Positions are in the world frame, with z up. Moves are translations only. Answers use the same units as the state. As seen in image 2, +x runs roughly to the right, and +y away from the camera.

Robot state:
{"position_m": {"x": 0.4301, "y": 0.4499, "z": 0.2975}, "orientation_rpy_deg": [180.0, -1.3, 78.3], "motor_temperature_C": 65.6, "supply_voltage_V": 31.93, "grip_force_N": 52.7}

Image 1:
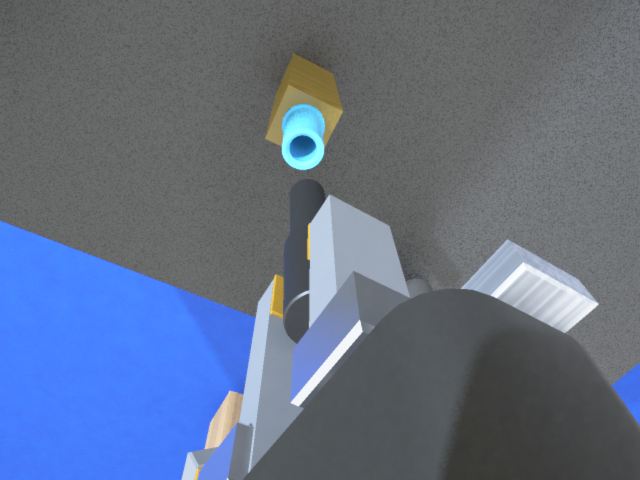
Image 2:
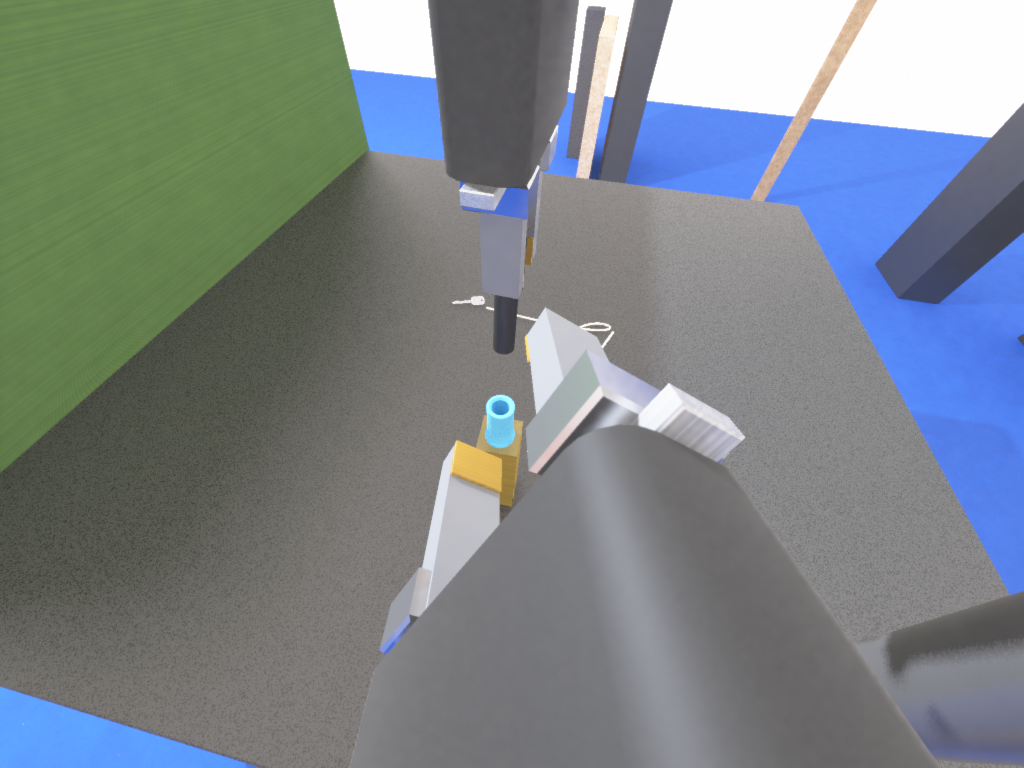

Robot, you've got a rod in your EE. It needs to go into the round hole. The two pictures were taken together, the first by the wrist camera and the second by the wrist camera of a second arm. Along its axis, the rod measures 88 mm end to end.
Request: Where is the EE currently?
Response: {"x": 0.4301, "y": 0.4499, "z": 0.2975}
